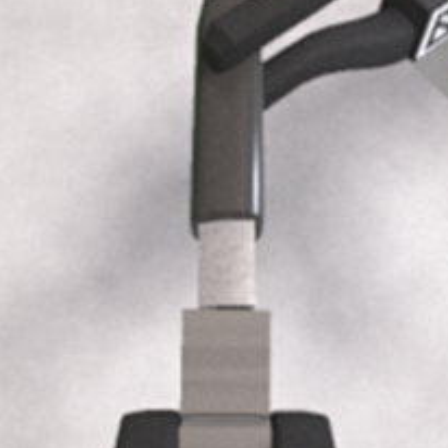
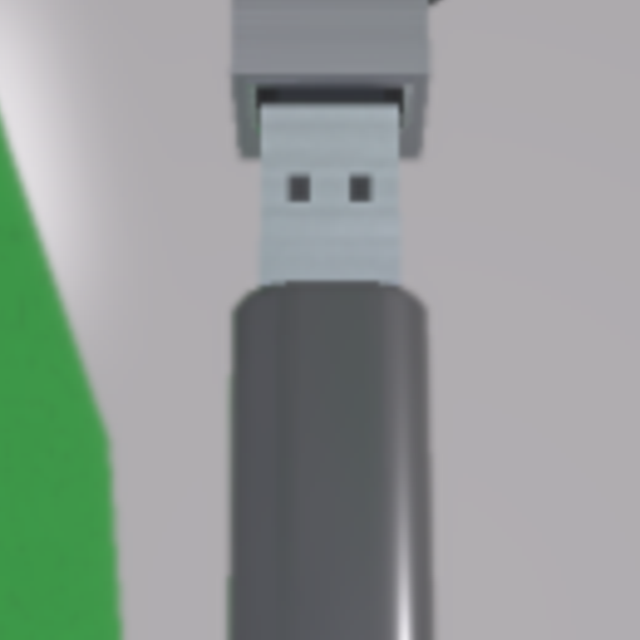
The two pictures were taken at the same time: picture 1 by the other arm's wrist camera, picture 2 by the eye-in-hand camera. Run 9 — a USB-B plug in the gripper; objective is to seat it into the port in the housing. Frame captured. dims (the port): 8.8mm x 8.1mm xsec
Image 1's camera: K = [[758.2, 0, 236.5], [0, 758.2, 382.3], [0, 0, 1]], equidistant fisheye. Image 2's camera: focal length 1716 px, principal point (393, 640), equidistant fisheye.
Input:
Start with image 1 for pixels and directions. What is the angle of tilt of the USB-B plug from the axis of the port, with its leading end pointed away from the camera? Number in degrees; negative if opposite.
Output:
0.0
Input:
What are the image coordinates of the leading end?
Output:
(226, 315)
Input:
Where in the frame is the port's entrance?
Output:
(225, 322)
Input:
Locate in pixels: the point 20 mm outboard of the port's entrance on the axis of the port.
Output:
(227, 184)
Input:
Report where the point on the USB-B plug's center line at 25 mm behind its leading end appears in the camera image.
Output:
(227, 147)
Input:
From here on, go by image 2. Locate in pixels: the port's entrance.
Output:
(330, 118)
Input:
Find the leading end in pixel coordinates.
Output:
(330, 131)
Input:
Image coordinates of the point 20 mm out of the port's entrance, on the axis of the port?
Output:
(330, 426)
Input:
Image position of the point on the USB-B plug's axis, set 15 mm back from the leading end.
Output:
(330, 360)
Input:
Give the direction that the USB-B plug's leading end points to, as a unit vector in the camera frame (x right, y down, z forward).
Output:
[-0.01, -0.98, 0.20]
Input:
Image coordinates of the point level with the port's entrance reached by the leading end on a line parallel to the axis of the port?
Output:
(330, 118)
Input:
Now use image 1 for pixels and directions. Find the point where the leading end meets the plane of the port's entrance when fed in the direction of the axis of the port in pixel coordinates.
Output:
(225, 322)
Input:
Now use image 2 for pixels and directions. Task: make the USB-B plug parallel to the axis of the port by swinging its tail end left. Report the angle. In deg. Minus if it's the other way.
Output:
0.0
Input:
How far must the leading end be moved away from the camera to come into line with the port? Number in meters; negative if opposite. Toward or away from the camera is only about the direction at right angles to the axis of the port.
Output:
0.000
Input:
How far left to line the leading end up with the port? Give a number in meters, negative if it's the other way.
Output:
0.000
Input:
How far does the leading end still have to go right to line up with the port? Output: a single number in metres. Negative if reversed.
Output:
0.000
